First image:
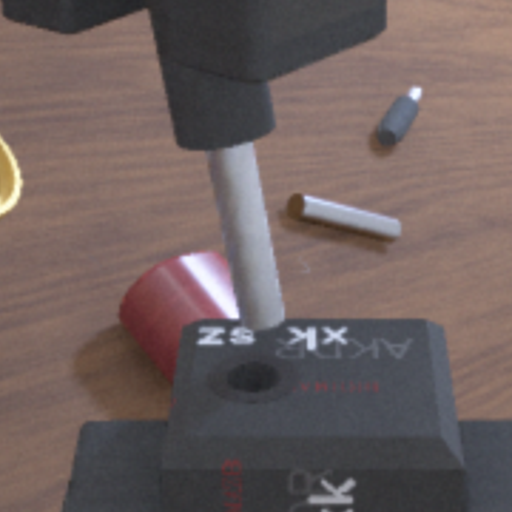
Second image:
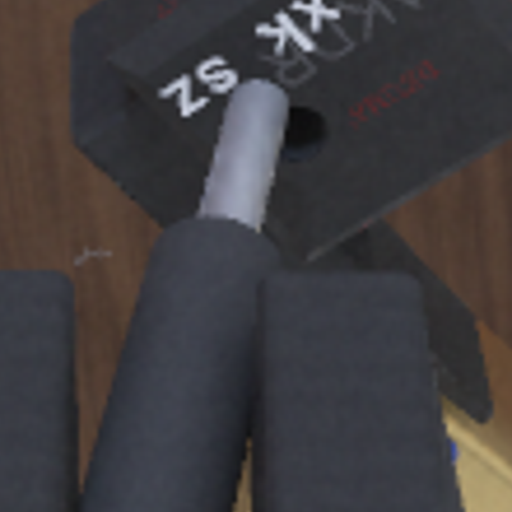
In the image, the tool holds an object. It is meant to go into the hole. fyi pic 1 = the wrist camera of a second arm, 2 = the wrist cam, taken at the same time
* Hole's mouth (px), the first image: (253, 377)
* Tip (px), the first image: (263, 325)
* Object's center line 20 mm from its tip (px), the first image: (221, 110)
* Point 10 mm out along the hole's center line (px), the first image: (250, 275)
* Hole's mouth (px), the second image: (294, 133)
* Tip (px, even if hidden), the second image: (260, 99)
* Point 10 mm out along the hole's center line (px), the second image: (300, 220)
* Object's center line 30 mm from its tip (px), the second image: (183, 402)
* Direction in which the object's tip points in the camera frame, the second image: [0.17, -0.69, 0.70]
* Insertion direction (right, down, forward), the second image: [0.00, -0.68, 0.74]
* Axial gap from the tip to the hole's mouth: 2.3 mm
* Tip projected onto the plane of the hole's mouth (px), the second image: (259, 80)
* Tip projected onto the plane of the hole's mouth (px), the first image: (264, 347)
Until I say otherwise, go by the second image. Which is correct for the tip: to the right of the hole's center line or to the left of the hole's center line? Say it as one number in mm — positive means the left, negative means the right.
2.1
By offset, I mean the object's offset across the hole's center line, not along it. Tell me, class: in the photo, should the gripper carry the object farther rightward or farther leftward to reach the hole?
It should carry it farther rightward.
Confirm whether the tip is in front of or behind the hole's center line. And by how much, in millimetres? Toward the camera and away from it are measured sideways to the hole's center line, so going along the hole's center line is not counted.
In front, 4.5 mm
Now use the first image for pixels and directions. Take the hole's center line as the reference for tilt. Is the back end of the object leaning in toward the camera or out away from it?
away
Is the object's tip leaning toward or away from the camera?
It's leaning toward the camera.
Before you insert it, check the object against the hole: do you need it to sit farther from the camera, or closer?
Closer
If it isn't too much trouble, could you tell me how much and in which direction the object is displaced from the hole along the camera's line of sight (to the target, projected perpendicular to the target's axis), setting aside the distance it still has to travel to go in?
4.9 mm away from the camera
